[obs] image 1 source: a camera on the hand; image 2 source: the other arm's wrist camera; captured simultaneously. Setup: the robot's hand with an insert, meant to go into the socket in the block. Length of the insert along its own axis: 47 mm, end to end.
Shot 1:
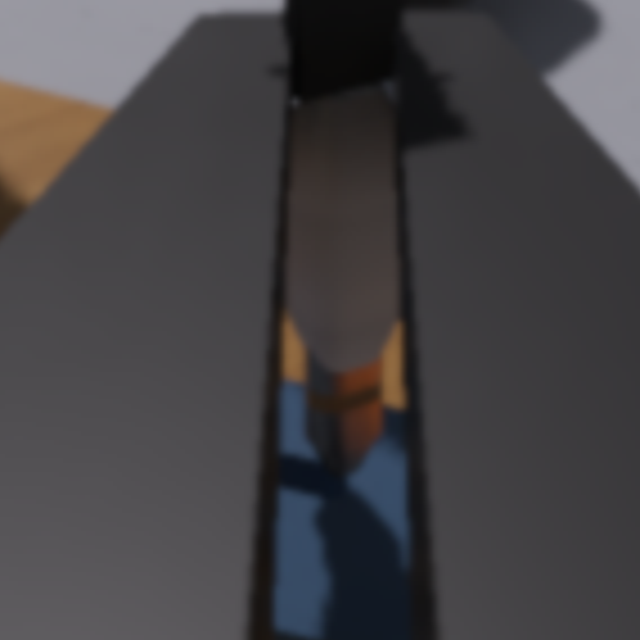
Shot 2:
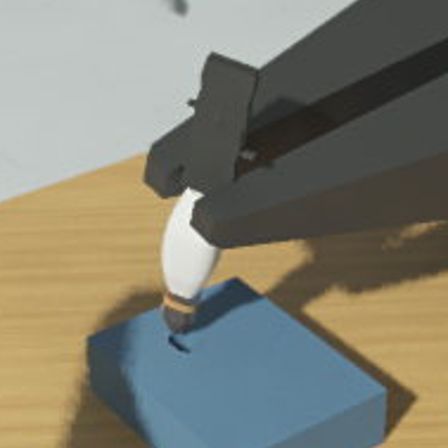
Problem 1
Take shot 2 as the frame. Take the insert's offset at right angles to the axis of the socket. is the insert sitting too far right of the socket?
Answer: no
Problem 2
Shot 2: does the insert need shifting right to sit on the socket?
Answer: yes
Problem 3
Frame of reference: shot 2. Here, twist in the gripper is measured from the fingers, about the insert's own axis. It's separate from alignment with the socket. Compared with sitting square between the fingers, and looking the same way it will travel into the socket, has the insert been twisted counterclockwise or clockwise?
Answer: counterclockwise
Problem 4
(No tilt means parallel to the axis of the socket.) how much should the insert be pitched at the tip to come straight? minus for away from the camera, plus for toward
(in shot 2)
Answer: +10°
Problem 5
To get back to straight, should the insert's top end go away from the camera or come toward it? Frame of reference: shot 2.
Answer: Away
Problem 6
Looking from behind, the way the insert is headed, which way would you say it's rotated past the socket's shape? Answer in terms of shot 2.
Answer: Counterclockwise.
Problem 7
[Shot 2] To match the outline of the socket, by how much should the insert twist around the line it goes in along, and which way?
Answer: Clockwise, 35°.
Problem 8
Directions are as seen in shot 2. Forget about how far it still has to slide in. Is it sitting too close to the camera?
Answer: No
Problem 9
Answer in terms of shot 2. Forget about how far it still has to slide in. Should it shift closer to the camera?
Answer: Yes
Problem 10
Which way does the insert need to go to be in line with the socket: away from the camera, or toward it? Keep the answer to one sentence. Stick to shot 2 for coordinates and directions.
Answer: It needs to go toward the camera.
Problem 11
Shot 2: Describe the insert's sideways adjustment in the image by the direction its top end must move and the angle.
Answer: Left, 10°
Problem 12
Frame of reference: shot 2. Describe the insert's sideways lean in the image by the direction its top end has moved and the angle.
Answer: Right, 10°
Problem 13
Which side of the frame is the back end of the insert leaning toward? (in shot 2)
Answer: Right
